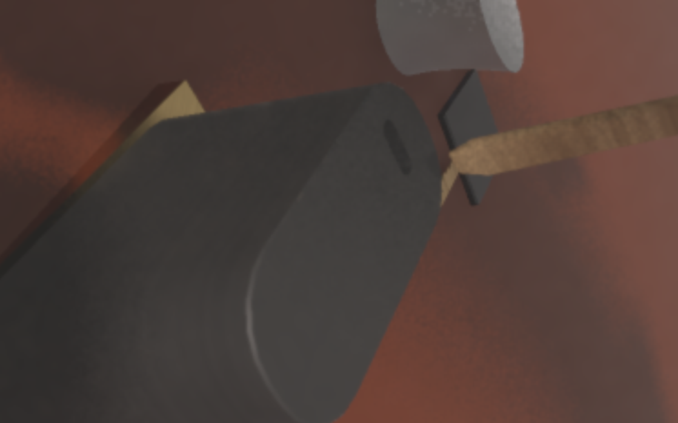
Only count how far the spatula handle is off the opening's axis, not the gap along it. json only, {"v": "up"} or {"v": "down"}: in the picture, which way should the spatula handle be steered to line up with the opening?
{"v": "up"}
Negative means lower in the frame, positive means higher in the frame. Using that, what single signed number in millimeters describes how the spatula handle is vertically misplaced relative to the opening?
-3.7 mm
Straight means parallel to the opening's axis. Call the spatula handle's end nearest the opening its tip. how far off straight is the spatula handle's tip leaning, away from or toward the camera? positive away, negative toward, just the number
-5.4°
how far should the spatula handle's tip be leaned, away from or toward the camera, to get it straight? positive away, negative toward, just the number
+5.4°
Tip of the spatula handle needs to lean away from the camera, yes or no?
Yes
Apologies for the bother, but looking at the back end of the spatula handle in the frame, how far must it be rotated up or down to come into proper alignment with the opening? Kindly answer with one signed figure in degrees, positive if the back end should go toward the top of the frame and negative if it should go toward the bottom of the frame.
-3.0°
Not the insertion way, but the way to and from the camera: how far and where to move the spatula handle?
2.2 mm closer to the camera
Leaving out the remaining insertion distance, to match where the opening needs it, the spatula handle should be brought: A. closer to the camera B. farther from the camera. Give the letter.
A
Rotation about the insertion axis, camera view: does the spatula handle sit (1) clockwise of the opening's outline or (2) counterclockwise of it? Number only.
2
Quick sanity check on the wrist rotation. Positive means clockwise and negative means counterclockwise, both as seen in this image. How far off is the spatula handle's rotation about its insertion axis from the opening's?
-20.0°
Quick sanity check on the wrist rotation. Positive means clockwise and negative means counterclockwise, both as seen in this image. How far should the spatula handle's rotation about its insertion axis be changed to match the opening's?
20.0°
